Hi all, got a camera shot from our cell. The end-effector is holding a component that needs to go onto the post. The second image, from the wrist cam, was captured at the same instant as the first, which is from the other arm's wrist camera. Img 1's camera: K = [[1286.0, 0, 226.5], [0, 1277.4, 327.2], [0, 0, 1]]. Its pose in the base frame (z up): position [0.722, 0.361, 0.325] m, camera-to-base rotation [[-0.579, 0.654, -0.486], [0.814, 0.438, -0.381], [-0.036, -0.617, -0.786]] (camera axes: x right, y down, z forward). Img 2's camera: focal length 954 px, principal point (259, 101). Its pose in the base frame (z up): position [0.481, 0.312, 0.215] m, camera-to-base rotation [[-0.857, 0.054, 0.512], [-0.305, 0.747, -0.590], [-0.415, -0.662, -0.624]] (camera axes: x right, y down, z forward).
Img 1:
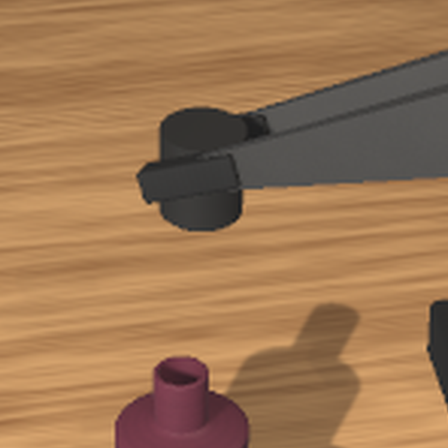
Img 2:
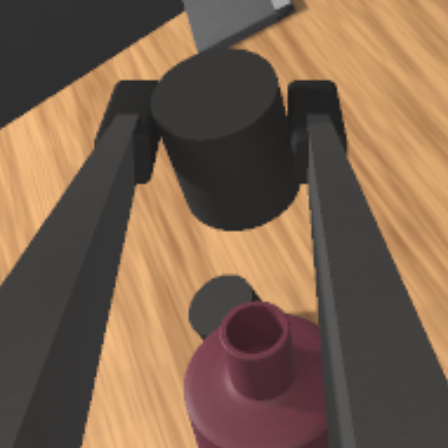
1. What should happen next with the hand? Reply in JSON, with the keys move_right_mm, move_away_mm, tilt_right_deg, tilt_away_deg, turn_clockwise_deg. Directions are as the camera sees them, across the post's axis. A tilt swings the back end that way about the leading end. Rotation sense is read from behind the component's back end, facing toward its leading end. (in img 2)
{"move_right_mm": -2.8, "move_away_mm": 5.0, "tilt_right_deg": 5, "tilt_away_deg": 3, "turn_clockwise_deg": 0}
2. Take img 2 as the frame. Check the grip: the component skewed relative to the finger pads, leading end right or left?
Right
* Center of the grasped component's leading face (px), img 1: (200, 208)
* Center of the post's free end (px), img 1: (180, 371)
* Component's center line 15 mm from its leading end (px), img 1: (202, 153)
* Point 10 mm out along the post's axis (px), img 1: (180, 338)
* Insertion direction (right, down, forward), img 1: [0.00, 0.83, 0.56]
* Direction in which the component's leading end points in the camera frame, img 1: [-0.04, 0.77, 0.63]
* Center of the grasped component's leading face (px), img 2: (243, 185)
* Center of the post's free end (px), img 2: (254, 328)
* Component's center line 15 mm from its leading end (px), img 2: (223, 121)
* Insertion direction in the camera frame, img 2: [0.12, 0.75, 0.65]
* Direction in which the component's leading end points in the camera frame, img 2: [0.19, 0.71, 0.68]
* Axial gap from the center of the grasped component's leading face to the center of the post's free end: 0.045 m
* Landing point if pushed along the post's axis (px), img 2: (272, 346)
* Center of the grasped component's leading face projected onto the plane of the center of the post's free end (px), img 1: (202, 366)
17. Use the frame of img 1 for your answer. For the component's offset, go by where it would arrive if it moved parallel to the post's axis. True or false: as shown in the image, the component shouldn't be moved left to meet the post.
False
